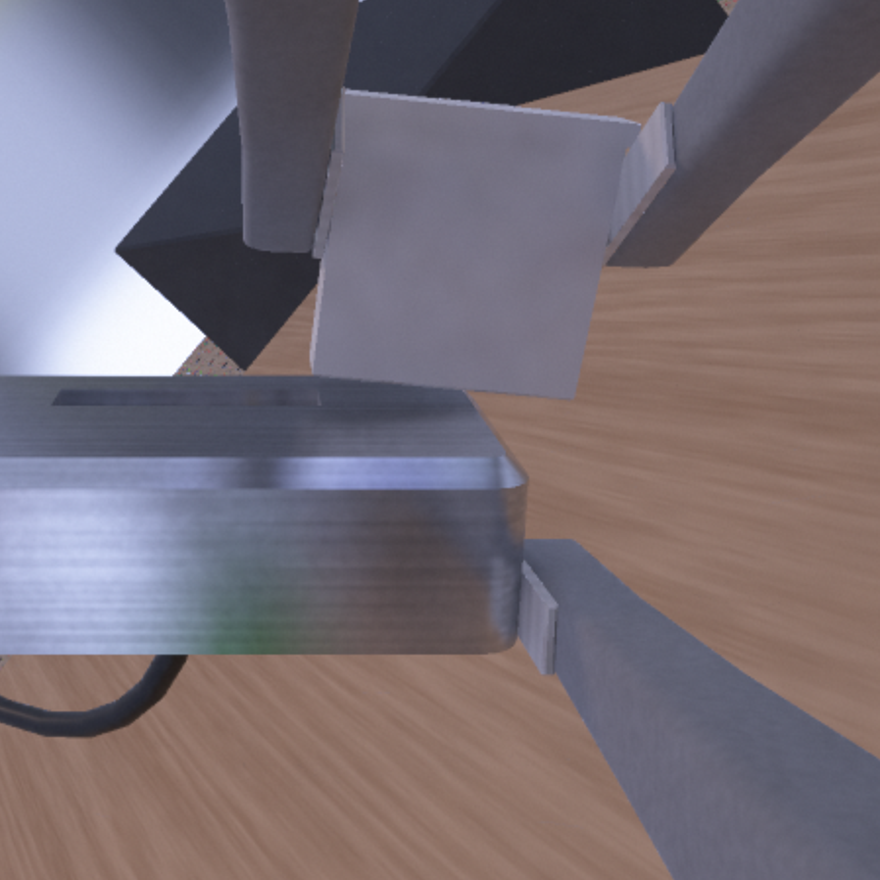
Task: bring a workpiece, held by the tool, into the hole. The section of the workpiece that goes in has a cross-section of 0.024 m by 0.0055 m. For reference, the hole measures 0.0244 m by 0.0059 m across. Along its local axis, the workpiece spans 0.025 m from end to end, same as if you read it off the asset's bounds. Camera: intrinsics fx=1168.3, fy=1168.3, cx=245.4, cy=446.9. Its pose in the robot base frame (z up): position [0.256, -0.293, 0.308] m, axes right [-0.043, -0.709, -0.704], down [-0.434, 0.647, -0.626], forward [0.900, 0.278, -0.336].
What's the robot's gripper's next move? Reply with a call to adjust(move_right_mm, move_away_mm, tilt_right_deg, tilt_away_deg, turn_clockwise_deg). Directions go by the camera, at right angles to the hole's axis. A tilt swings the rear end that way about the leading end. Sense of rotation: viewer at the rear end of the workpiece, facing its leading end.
adjust(-23.2, -1.9, -6, 3, 0)
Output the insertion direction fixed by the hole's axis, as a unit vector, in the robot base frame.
[-0.15, 0.70, -0.70]
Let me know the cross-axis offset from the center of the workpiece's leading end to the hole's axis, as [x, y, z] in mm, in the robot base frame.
[0.4, 16.5, 16.5]
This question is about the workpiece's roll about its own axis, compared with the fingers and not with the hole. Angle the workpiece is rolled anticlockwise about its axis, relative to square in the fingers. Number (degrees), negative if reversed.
-0.1
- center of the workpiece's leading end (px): (438, 380)
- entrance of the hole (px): (187, 396)
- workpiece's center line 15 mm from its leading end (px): (465, 219)
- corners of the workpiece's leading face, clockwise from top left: (308, 359), (558, 383), (573, 401), (311, 377)
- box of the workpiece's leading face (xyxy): [308, 359, 573, 401]
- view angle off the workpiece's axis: 73.5°
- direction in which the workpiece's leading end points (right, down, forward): [-0.10, 0.93, 0.36]
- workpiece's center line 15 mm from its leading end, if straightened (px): (446, 216)
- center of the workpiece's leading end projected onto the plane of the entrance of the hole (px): (437, 395)
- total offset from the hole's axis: 23.3 mm
